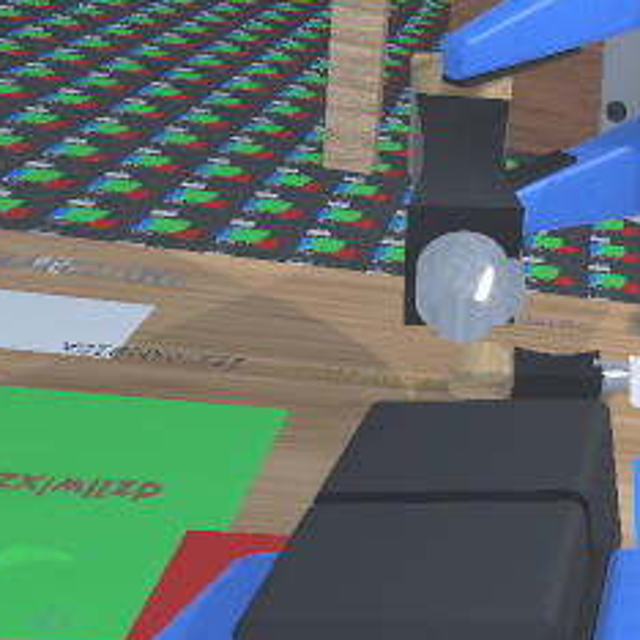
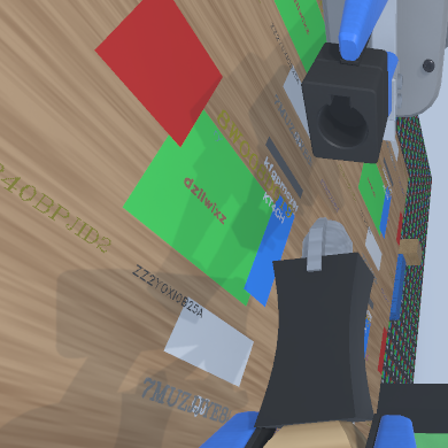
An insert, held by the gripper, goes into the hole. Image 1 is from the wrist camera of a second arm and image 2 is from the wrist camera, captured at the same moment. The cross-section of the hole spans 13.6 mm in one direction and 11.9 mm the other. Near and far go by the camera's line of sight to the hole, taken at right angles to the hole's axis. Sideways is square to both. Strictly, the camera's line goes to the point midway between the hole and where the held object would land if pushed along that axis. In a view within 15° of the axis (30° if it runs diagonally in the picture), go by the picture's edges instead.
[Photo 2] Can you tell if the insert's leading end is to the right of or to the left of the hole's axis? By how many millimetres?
4.2 mm right
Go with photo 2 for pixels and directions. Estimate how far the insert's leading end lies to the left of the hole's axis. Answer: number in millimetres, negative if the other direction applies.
-4.2
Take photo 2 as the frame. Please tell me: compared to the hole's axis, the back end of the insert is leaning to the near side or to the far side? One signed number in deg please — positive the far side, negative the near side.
13
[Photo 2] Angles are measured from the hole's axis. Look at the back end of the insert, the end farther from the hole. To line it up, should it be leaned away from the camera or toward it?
Toward it
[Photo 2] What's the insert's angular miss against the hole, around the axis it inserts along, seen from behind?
12 degrees counterclockwise
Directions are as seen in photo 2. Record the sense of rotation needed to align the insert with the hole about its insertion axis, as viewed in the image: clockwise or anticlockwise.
clockwise
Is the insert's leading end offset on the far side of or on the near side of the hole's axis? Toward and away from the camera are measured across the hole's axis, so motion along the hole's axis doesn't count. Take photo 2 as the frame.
Far side
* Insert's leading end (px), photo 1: [464, 320]
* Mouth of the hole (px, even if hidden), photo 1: [501, 475]
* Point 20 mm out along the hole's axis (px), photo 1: [549, 348]
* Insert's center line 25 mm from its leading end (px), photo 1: [461, 205]
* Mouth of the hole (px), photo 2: [342, 126]
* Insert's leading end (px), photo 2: [329, 227]
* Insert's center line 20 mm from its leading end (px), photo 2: [324, 312]
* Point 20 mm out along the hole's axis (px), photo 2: [324, 176]
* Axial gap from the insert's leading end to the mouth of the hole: 24.6 mm
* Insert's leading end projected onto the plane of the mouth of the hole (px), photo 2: [348, 162]
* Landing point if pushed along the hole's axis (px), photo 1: [382, 470]
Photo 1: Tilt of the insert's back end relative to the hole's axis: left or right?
Left
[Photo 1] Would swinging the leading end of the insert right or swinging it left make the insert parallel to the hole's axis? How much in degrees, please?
18 deg left
